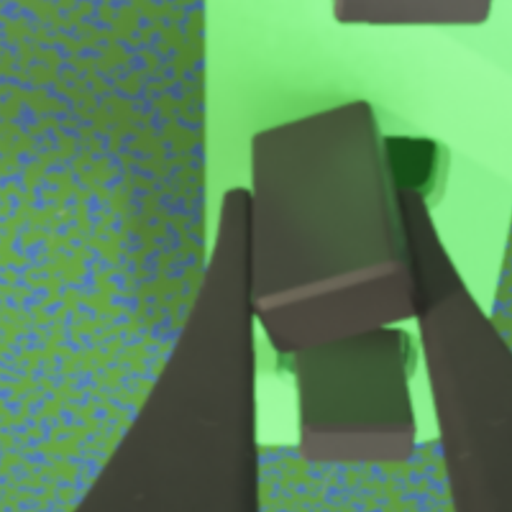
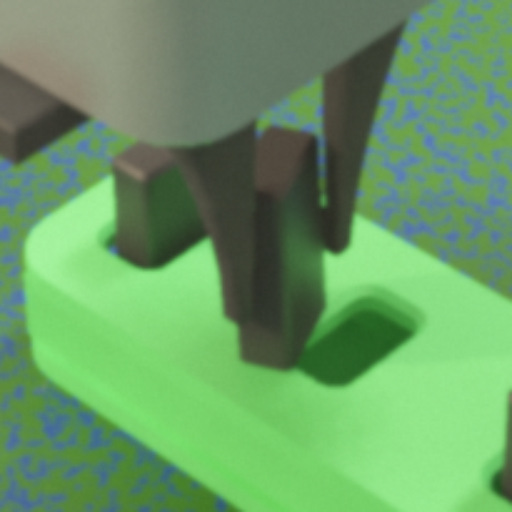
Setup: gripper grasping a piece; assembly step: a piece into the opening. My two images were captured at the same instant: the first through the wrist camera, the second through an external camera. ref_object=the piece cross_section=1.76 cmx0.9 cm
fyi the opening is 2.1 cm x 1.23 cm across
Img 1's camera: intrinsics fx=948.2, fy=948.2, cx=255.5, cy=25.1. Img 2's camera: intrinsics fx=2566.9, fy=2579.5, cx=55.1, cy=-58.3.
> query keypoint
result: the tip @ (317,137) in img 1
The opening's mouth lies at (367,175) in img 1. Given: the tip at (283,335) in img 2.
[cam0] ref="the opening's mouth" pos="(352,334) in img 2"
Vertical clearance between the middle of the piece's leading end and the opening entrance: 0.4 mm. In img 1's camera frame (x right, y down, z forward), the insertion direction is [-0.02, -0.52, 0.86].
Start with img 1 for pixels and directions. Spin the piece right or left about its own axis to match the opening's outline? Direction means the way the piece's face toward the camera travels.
Right

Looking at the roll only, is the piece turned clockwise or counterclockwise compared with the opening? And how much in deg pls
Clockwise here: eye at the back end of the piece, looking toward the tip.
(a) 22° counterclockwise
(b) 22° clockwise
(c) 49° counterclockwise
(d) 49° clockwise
a

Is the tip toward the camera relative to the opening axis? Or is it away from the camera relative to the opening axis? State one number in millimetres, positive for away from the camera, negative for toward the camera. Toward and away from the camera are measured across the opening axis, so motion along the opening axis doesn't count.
-8.5

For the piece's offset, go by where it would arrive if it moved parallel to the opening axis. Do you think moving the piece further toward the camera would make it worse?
Yes

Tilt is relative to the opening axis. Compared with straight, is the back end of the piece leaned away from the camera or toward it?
Toward the camera

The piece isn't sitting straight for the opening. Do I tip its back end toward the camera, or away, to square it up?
Away

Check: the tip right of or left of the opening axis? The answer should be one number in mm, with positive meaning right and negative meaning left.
-6.2

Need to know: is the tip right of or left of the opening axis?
Left

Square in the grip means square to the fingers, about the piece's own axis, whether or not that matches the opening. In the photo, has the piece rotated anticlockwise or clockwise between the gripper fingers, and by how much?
It has rotated 22° anticlockwise between the fingers.

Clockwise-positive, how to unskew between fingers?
+22°
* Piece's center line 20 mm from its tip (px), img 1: (328,231)
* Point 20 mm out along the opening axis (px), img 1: (386,278)
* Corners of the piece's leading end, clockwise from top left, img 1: (255,134), (363,100), (378,140), (273,173)
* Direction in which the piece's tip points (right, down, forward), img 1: [-0.01, -0.47, 0.88]
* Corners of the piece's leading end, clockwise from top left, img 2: (279,299), (322,308), (288,373), (243,363)
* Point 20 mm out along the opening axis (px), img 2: (353,233)
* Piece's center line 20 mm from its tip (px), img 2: (277,232)
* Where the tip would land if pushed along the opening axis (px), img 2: (283,337)
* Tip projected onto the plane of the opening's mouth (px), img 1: (317,135)
